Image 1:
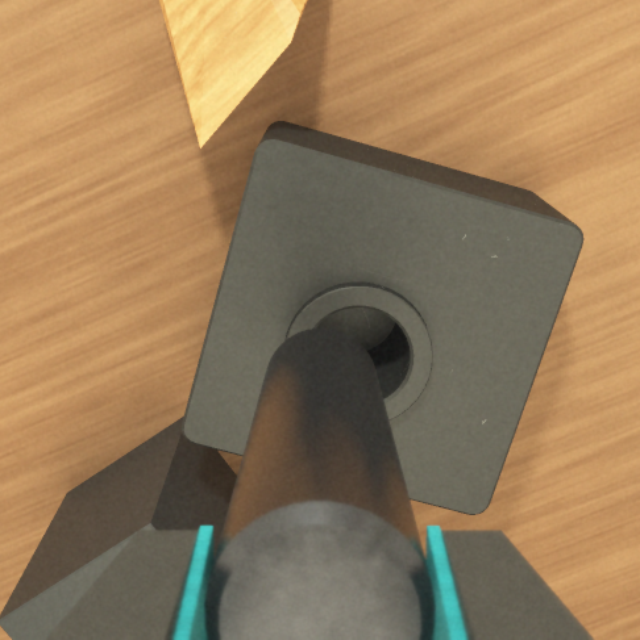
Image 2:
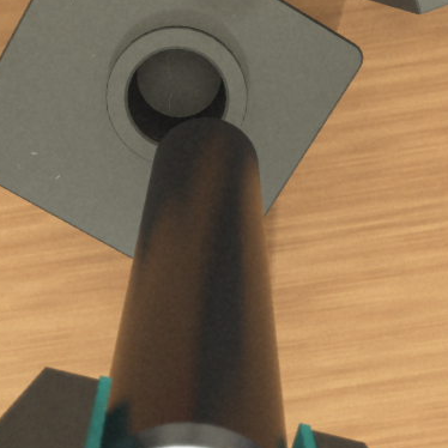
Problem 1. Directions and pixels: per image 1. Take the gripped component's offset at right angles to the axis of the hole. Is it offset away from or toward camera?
Toward

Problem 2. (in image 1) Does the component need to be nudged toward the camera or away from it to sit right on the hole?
Away from it

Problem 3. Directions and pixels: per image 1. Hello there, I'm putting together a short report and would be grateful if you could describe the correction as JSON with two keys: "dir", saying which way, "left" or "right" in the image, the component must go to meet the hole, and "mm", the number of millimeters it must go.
{"dir": "right", "mm": 10}

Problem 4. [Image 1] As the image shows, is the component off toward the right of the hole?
No

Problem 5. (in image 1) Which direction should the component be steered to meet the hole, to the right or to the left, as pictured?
It should be steered to the right.

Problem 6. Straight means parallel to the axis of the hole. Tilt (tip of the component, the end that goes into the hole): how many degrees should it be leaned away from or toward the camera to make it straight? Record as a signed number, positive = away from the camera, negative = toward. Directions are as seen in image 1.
-8°

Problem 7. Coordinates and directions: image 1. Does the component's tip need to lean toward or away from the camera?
It needs to lean toward the camera.

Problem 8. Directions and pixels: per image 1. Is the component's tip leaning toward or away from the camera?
It's leaning away from the camera.
